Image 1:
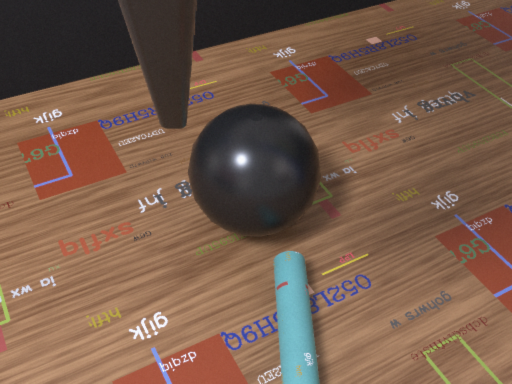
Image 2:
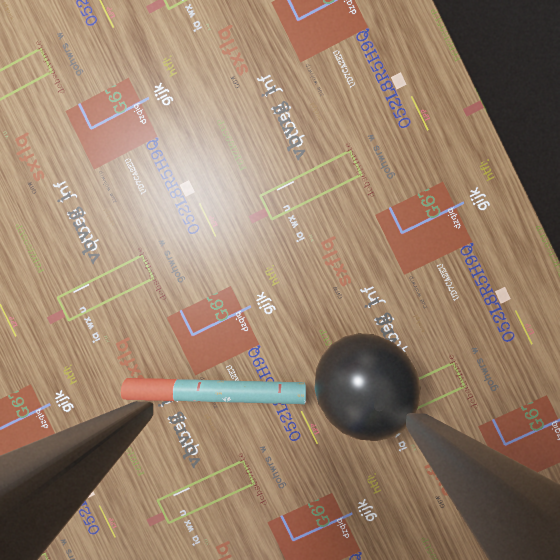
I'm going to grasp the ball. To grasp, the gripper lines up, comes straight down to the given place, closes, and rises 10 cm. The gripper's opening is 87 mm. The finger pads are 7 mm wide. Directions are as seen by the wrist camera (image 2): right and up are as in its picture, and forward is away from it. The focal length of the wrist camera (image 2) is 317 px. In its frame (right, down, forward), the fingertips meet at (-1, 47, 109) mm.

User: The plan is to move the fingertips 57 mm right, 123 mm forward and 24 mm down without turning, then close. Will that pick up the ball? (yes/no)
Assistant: yes

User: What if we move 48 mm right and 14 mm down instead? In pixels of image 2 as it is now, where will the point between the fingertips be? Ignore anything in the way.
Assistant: (418, 454)

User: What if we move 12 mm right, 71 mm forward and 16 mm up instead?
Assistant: (299, 333)

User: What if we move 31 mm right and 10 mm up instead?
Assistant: (369, 385)

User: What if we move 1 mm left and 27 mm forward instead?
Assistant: (275, 388)
